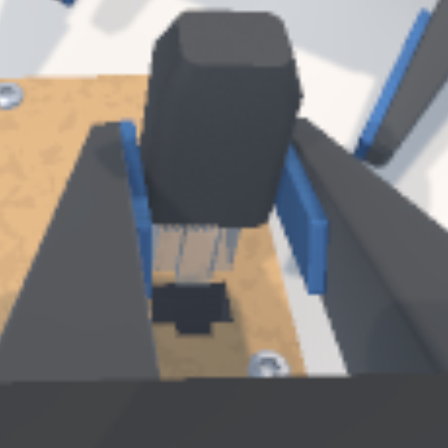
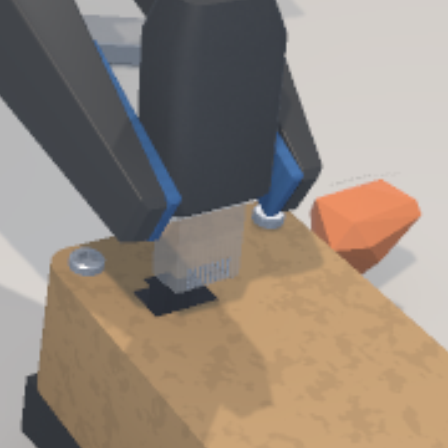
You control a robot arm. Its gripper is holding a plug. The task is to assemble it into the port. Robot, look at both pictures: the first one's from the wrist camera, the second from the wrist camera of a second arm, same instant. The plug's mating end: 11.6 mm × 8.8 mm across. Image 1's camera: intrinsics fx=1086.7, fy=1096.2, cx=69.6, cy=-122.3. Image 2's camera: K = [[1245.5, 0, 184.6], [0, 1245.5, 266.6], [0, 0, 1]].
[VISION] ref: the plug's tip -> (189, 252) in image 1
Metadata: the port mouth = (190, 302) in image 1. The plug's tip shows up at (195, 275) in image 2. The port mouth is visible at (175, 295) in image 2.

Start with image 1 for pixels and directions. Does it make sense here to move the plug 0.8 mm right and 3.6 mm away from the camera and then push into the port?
No. That move goes the wrong way. Swing the plug's tail end 4 degrees left and 5 degrees away from the camera, pivoting on its tip. Shift the plug 0.8 mm right and 3.6 mm toward the camera. Then guide it straight in.
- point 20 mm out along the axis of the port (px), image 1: (199, 210)
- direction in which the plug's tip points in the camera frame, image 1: [-0.05, 0.79, 0.61]
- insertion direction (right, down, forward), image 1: [-0.01, 0.85, 0.53]
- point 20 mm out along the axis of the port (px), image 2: (196, 190)
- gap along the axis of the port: 6.7 mm
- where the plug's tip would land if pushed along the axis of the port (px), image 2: (188, 309)
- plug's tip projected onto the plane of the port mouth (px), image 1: (186, 281)

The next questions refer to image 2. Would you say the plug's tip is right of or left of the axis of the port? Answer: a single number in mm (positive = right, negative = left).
2.4

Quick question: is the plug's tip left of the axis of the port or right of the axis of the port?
right

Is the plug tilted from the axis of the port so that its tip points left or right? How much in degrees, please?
right, 6 degrees
